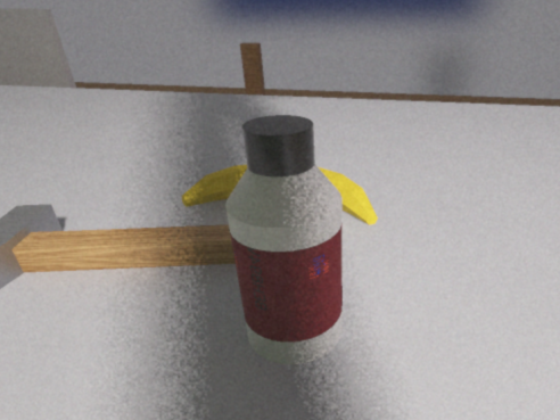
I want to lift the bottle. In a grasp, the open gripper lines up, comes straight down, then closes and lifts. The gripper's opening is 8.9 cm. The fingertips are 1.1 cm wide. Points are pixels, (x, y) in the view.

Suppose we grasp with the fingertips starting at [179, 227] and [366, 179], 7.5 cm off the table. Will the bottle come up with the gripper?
Yes.
